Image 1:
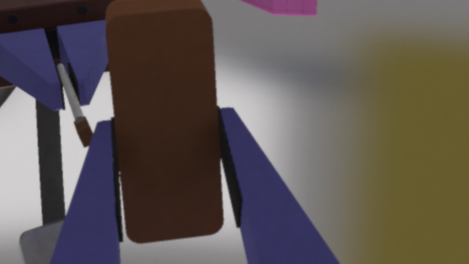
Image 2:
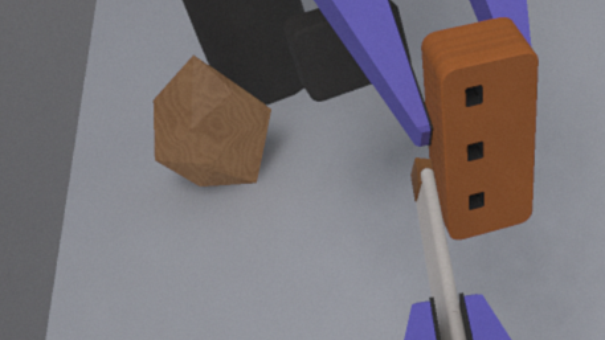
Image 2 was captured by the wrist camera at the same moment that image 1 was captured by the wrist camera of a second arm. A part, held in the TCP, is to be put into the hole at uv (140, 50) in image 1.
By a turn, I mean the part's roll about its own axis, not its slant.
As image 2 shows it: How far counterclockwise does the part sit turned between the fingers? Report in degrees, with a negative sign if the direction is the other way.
-17
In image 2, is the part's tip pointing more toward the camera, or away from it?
Away
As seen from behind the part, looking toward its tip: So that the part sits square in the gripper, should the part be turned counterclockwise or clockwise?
Counterclockwise
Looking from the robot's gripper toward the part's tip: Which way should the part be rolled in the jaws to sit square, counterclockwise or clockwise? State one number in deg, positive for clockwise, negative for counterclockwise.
-17
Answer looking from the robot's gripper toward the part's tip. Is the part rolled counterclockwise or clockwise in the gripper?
Clockwise
